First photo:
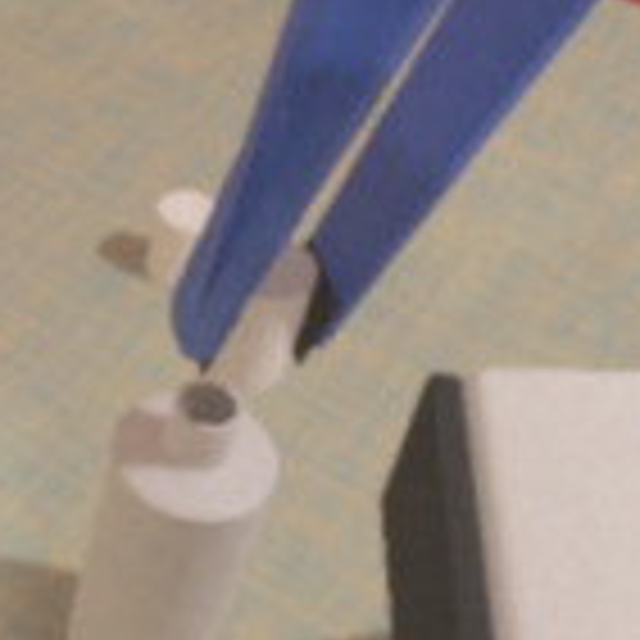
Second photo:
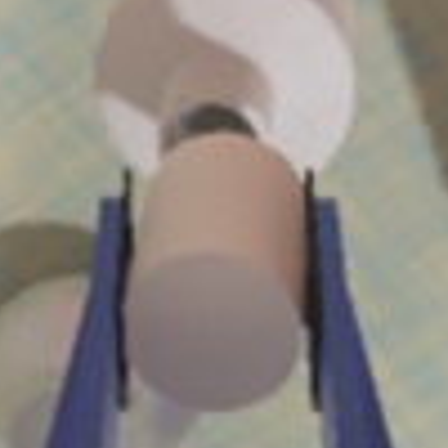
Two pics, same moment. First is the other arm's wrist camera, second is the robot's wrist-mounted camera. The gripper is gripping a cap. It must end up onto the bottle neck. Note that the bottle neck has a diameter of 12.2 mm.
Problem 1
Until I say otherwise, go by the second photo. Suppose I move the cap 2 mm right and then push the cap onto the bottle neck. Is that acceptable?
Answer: Not yet. That move goes the wrong way. Shift the cap 2 mm left. Then slide it straight on.
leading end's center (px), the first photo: (236, 356)
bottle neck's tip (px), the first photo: (209, 404)
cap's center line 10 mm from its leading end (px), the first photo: (249, 313)
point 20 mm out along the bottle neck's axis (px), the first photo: (234, 321)
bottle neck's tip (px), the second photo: (213, 146)
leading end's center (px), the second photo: (227, 203)
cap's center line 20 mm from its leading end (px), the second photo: (211, 327)
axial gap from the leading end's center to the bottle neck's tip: 11 mm
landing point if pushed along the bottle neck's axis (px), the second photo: (235, 146)
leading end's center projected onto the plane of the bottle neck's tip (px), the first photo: (222, 401)
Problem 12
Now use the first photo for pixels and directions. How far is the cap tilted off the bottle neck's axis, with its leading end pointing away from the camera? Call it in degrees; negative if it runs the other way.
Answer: 0.0
